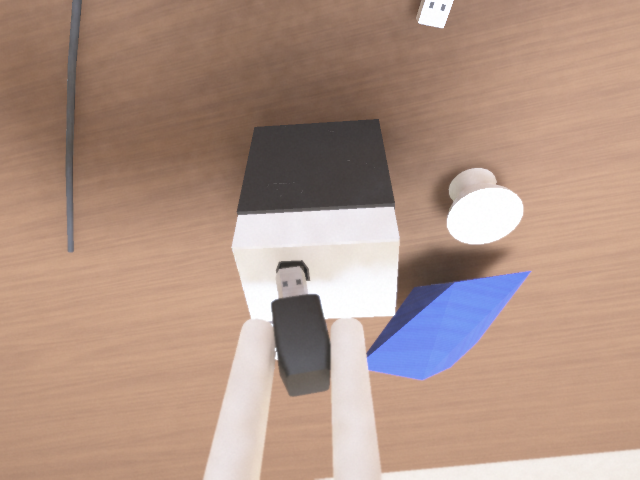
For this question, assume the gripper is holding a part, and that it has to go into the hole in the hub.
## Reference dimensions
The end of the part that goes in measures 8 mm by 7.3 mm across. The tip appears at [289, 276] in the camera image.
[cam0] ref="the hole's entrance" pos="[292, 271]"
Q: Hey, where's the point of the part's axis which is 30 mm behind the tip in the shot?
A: [307, 373]

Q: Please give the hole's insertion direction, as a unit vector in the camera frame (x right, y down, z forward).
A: [0.00, -0.68, 0.73]

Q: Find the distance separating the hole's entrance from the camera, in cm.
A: 12.9 cm

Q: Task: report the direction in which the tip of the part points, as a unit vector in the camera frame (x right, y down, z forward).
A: [-0.18, -0.67, 0.72]

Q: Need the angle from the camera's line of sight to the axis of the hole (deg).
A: 47°

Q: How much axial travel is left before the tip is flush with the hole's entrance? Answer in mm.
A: 3.4 mm

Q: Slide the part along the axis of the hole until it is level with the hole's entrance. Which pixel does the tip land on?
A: [290, 267]

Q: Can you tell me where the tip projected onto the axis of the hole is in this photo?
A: [291, 280]

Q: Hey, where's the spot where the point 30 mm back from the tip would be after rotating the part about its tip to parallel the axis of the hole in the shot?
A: [283, 374]

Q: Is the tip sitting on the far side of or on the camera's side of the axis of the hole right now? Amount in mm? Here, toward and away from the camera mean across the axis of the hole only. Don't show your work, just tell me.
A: camera's side, 1.7 mm

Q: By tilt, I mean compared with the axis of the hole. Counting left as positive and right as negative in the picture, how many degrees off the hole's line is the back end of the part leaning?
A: -10°

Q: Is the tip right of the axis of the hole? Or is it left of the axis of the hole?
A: left

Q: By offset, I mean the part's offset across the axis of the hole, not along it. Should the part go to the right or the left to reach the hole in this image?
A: The right
